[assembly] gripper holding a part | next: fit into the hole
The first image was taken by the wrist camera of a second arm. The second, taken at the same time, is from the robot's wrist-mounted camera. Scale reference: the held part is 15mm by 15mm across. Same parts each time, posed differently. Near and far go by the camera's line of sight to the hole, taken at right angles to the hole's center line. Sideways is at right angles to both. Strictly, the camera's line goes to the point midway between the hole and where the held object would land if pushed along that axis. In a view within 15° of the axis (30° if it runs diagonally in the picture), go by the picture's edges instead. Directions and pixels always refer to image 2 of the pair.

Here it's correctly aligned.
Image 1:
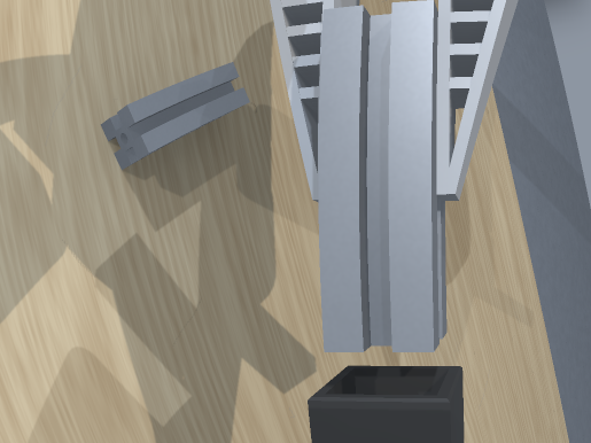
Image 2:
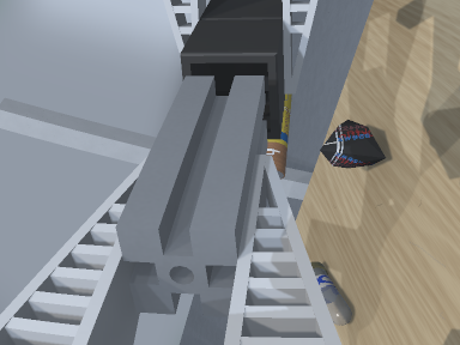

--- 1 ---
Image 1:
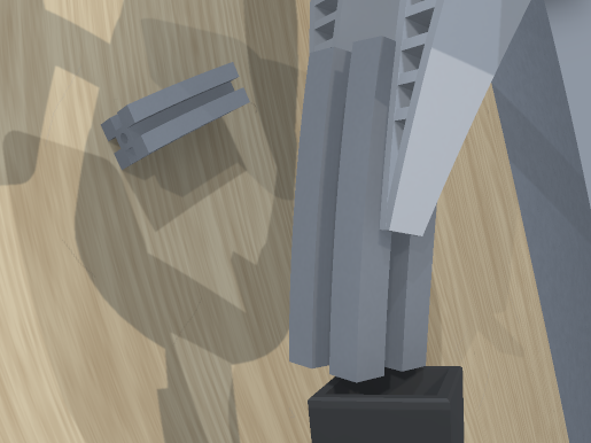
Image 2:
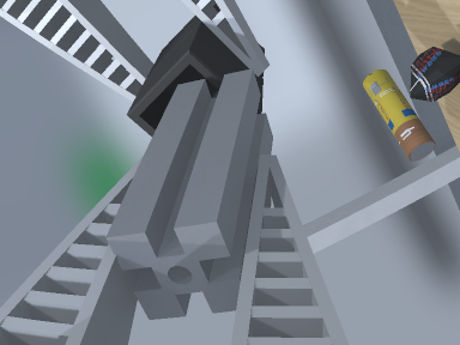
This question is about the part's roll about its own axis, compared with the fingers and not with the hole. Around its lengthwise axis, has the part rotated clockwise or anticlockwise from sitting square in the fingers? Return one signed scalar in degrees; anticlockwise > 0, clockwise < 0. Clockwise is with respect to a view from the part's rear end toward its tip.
12
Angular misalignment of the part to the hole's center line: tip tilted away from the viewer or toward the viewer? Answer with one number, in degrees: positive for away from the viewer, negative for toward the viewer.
-4
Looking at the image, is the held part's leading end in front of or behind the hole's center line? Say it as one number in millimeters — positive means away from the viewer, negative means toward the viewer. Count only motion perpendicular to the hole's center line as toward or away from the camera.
-3.4
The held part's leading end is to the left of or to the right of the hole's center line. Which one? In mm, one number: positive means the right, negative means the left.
6.1
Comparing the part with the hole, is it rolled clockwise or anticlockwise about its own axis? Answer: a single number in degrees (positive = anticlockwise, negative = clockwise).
-31

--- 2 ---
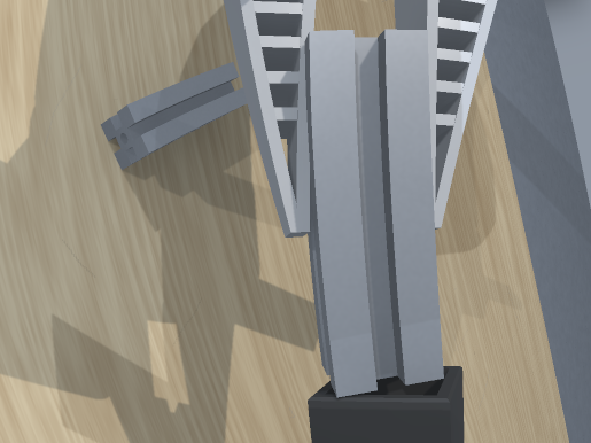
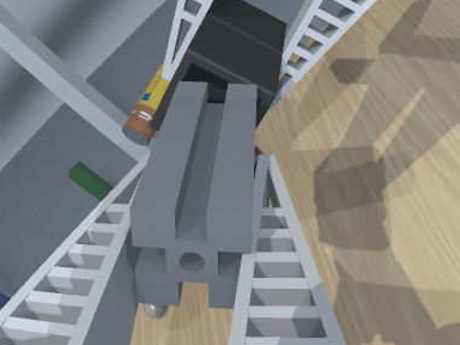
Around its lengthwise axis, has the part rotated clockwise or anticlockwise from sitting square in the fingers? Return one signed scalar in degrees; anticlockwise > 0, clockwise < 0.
-5
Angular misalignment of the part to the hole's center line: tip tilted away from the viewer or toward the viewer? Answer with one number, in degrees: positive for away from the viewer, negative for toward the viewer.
6
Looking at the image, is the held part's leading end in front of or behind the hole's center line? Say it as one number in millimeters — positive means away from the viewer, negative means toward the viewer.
0.3
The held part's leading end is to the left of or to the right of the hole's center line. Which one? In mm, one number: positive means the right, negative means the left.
1.7
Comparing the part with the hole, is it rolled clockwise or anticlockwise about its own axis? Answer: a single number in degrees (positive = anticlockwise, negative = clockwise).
25
